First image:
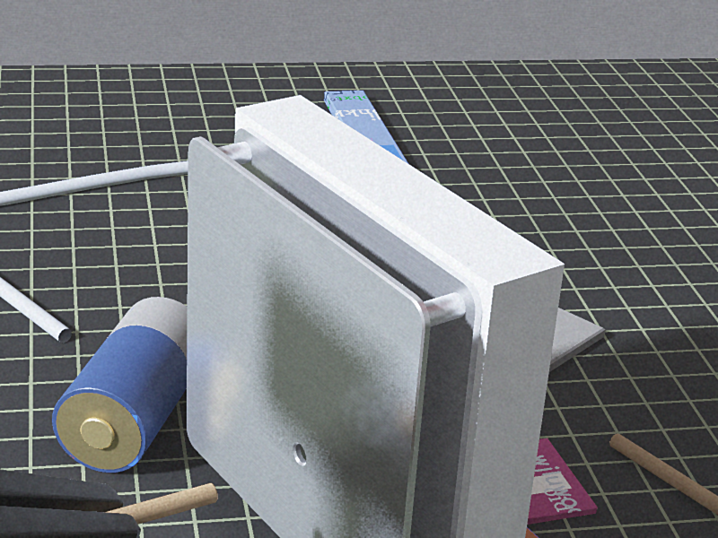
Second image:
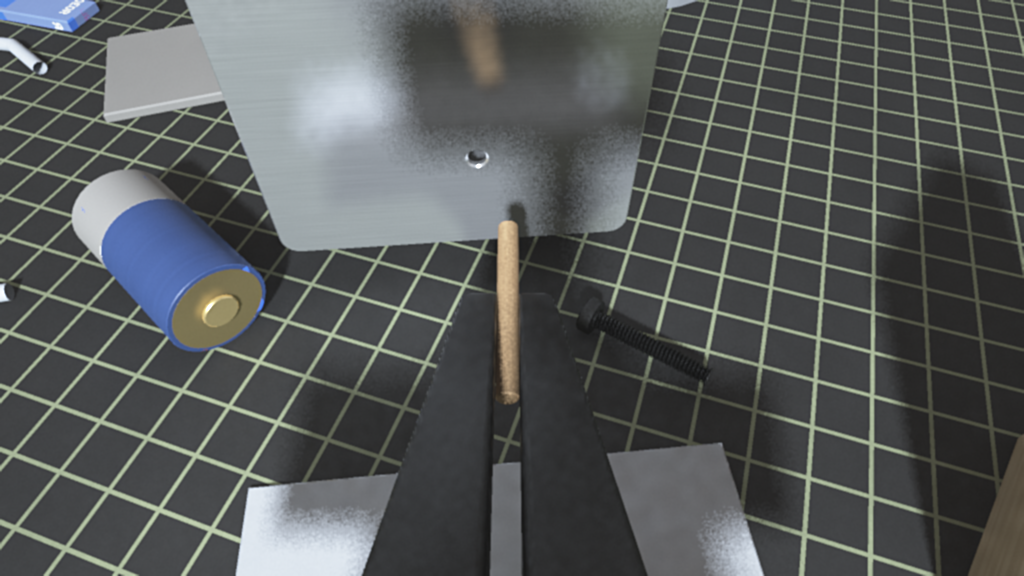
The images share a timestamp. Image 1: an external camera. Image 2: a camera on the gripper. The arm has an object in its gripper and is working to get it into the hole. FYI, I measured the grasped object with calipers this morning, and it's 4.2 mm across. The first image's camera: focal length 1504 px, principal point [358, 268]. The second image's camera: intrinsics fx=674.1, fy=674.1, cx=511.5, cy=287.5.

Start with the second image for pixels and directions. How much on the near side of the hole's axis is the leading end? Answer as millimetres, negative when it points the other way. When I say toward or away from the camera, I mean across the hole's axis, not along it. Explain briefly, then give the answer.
The second image: leading end at [508, 226], hole at [477, 158]
The first image: leading end at [214, 492], hole at [299, 454]
Let g be the gap along the axis, d the offset away from the second image's camera, and s the offset to the right in the second image
s ≈ 5.4 mm
In the second image it looks 14.6 mm out along the axis: 0.65 g + 0.76 d - 0.02 s = 14.6
In the first image it looks 1.7 mm across the axis (down is positive): 0.79 d + 0.62 s = 1.7
Solving: g = 25.1 mm, d = -2.1 mm
Answer: 2.1
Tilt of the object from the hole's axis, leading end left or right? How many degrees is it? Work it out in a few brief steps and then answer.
Leading end at [508, 226]
30 mm back along its center line: [507, 344]
If it were straight, that would be at [521, 344]
The difference has a component of 14.3 px left
At about 5.43 px/mm, that's 14.3 / 5.43 = 2.6 mm
Its back end leans asin(2.6 / 30) = 5° that way, so its leading end points right
Answer: Right, 5°
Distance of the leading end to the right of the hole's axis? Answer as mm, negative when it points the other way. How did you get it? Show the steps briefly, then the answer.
Leading end at [508, 226], hole at [477, 158]
Gap along the axis ≈ 25.0 mm
Pushed straight in, it lands at [499, 149]
Its miss has a component of 23.0 px right
Scale that way ≈ 4.24 px/mm
Offset = 23.0 / 4.24 = 5.4 mm
Answer: 5.4
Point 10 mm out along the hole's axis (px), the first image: [261, 467]
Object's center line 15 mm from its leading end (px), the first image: [148, 510]
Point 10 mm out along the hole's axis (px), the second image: [479, 187]
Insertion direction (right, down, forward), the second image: [-0.09, -0.78, 0.62]
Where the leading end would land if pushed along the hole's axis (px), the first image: [312, 457]
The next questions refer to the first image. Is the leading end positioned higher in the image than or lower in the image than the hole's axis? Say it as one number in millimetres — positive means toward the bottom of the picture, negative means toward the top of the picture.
1.8
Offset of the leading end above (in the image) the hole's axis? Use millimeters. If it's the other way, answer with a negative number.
-1.8
